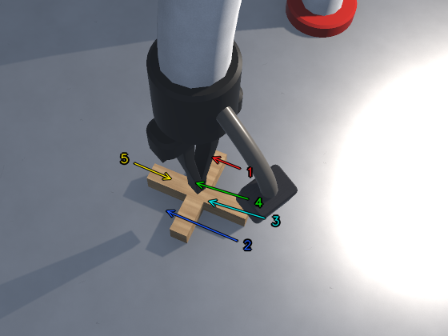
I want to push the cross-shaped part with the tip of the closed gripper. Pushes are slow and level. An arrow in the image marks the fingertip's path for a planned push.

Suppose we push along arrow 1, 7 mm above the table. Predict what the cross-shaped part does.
It slides, and turns counterclockwise by about 20° (seen from above).
